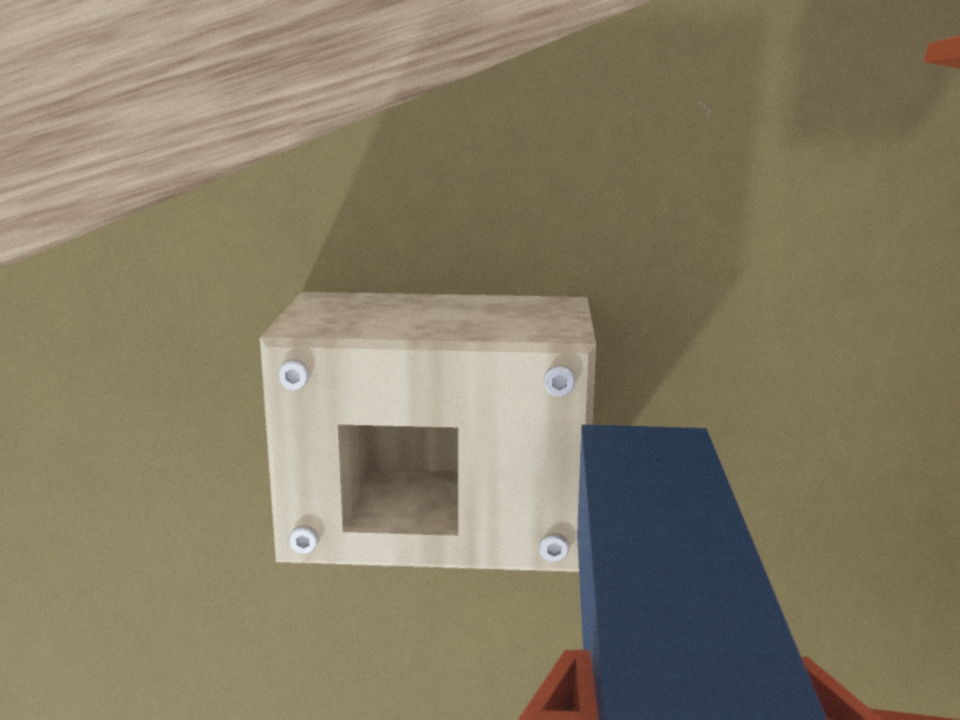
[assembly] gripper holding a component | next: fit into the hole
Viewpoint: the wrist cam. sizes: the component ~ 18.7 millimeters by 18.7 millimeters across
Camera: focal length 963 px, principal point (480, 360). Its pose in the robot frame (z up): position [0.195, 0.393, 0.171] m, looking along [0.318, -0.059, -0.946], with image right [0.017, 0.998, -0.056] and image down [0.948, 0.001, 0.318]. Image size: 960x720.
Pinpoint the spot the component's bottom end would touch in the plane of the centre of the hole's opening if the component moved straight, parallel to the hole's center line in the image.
(636, 467)

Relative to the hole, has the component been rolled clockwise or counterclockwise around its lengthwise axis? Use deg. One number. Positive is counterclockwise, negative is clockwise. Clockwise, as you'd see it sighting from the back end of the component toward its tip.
0

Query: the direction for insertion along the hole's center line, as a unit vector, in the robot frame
[0.00, 0.00, -1.00]

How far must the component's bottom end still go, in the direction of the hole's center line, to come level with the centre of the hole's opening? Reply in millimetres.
5.6 mm

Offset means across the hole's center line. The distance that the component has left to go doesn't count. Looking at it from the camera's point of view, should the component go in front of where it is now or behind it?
behind

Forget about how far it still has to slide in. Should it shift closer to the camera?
No

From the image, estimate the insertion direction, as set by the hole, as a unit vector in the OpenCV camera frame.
[0.06, -0.32, 0.95]

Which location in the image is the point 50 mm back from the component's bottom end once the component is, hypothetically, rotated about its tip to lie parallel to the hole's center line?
(688, 691)

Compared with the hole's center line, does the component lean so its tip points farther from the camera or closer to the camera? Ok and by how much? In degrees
Farther, 1 deg

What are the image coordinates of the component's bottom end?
(640, 482)

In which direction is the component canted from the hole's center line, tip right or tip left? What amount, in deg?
Right, 1 deg

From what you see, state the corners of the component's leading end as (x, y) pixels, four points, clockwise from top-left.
(581, 424), (706, 428), (697, 539), (577, 535)

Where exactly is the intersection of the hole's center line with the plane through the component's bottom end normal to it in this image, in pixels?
(394, 496)

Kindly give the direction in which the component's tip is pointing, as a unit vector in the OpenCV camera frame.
[0.07, -0.30, 0.95]

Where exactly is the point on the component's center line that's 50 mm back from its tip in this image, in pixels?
(681, 685)

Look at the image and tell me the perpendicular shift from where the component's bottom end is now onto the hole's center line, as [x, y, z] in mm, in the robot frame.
[2.8, -38.3, 0.0]

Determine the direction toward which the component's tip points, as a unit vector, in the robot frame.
[0.02, 0.01, -1.00]

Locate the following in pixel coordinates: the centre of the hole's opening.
(399, 481)

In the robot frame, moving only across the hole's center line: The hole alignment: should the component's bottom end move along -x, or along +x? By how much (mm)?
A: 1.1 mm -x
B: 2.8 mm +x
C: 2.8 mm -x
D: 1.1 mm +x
B

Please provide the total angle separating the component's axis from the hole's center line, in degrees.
1 deg
